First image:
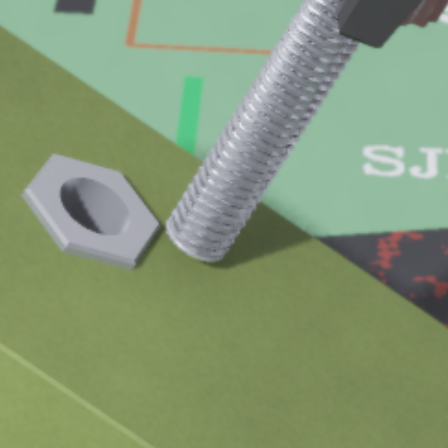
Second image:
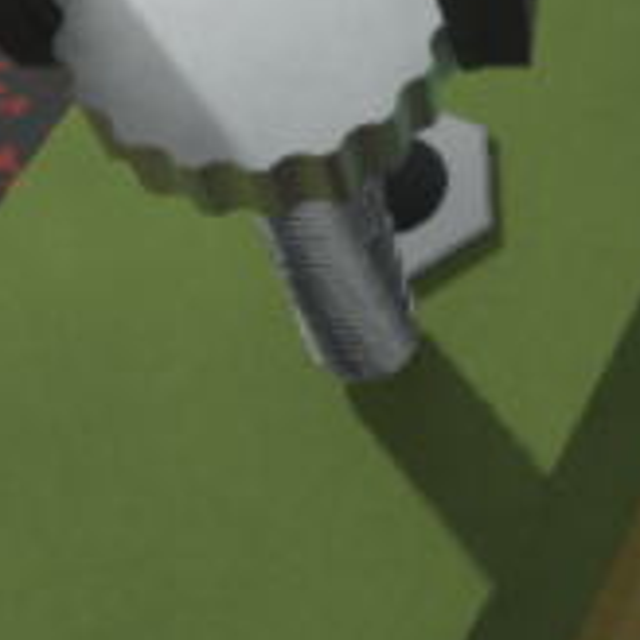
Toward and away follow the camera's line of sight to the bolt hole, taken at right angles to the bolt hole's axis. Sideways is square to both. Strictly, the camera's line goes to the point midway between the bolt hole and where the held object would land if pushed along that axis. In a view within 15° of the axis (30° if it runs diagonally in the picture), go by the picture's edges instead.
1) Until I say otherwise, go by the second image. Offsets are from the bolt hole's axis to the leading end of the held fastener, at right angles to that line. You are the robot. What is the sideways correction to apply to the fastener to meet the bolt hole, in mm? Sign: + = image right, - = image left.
+7 mm

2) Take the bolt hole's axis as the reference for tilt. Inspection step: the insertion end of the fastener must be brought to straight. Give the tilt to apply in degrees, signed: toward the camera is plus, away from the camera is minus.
3°

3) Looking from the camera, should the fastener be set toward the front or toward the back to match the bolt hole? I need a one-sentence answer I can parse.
It should be set toward the back.

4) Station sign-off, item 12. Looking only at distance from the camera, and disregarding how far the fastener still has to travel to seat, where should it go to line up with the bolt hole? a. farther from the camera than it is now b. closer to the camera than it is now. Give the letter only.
a

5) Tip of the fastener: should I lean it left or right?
Right.

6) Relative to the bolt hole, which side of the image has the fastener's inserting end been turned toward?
Left

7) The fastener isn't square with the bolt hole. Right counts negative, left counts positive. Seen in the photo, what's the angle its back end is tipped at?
-5°
